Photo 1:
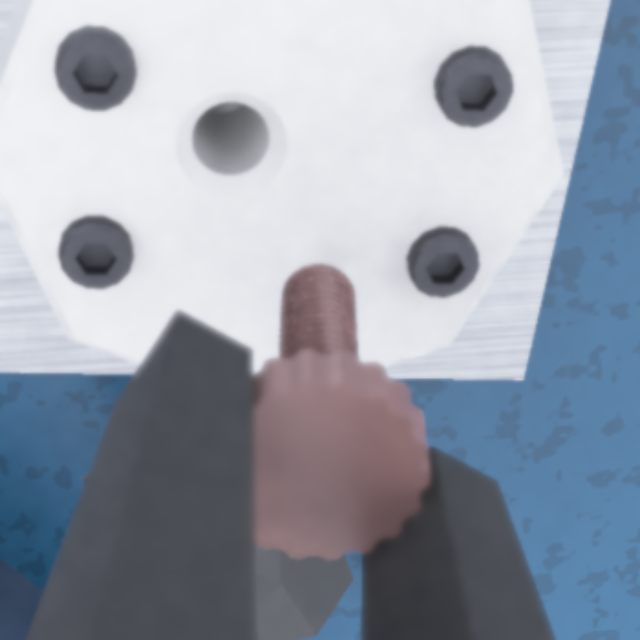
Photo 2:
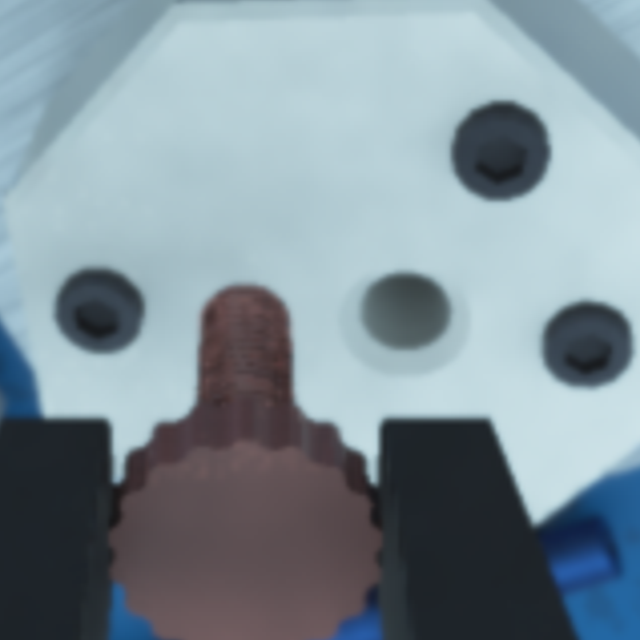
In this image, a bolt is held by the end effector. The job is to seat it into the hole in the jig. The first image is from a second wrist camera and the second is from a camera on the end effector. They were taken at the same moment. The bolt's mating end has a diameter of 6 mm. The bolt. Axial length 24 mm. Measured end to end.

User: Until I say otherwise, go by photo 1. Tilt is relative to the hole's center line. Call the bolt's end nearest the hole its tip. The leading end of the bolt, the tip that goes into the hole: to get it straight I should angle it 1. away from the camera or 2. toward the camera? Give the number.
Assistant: 2
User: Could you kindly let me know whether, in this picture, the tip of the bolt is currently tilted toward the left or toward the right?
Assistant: The tip is tilted toward the right.
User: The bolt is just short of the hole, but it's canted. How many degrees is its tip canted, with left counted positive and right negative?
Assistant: -6°
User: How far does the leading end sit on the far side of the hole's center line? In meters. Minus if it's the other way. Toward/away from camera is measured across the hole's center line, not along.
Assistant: 0.0099
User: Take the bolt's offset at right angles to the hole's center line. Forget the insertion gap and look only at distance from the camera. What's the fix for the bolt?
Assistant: Move it toward the camera.
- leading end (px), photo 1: (318, 295)
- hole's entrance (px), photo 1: (231, 146)
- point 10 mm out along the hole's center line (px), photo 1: (241, 204)
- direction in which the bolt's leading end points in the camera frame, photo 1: [0.00, -0.61, 0.79]
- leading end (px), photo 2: (245, 322)
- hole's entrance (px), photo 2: (404, 322)
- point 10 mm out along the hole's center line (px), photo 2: (397, 407)
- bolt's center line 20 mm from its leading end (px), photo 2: (245, 510)
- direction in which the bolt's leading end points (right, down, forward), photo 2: [0.00, -0.61, 0.79]
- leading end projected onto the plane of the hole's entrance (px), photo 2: (259, 255)
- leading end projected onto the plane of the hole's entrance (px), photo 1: (306, 244)
